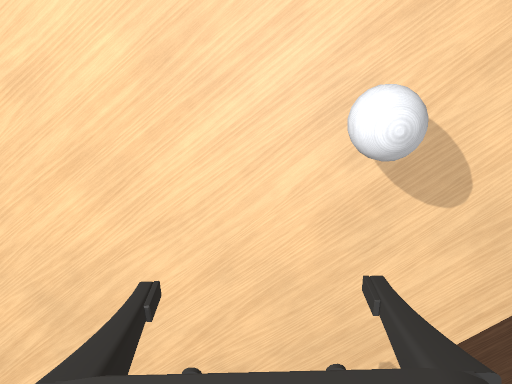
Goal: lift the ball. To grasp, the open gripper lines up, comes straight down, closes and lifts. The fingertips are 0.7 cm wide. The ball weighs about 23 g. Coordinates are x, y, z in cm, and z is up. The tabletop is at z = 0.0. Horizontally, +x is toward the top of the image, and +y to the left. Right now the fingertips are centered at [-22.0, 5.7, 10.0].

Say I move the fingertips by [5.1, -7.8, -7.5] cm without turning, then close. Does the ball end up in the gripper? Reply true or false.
true

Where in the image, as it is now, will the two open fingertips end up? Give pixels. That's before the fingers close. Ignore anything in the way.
[330, 122] and [480, 117]

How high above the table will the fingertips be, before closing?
2.5 cm
